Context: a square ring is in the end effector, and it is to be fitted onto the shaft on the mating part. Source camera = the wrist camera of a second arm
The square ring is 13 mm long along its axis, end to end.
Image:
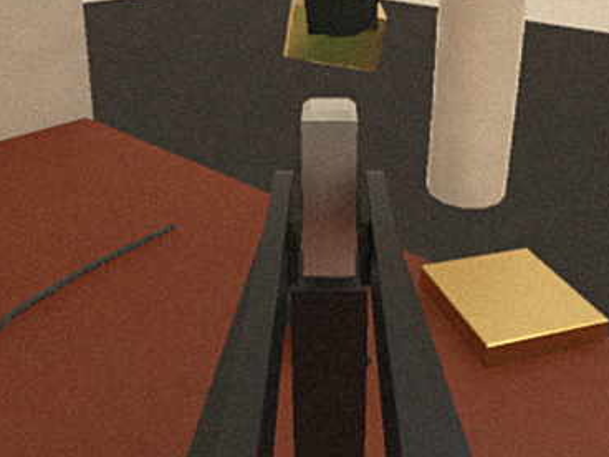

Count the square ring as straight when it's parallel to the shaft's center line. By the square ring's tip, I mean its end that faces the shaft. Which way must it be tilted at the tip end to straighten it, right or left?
right

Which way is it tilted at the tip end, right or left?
left

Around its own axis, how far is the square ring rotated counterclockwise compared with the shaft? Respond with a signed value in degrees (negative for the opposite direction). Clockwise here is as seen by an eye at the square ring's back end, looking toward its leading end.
1

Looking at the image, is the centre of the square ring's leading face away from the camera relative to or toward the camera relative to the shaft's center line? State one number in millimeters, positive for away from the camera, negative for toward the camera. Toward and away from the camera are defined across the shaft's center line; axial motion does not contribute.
5.1

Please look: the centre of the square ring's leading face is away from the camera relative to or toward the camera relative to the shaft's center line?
away

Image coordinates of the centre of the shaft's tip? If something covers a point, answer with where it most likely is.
x=329, y=104

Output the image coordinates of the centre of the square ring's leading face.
x=329, y=52

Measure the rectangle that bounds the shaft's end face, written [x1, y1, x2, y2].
[309, 98, 348, 110]

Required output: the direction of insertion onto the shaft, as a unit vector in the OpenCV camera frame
[0.00, 0.95, 0.31]

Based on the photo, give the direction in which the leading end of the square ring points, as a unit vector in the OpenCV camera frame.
[-0.17, 0.93, 0.32]

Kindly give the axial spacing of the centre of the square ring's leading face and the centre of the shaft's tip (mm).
11.7

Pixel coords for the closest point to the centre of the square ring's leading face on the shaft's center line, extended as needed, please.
x=329, y=57

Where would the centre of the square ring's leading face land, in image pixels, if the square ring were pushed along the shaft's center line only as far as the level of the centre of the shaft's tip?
x=329, y=97
